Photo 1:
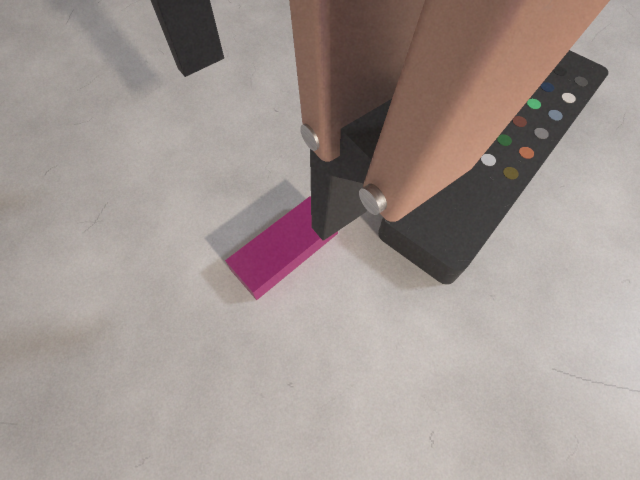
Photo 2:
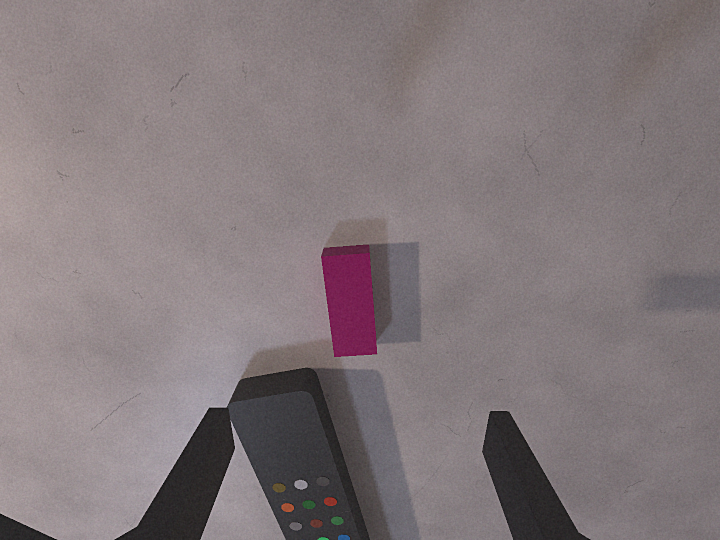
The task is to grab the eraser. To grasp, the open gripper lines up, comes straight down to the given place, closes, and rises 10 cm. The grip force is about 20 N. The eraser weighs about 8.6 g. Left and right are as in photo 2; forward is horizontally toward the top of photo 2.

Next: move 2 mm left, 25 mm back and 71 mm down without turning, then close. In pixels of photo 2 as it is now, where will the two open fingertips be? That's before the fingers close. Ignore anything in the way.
[282, 351] and [427, 353]

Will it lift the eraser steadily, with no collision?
Yes

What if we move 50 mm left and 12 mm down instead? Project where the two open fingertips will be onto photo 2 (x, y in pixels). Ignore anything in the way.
[80, 397] and [308, 400]
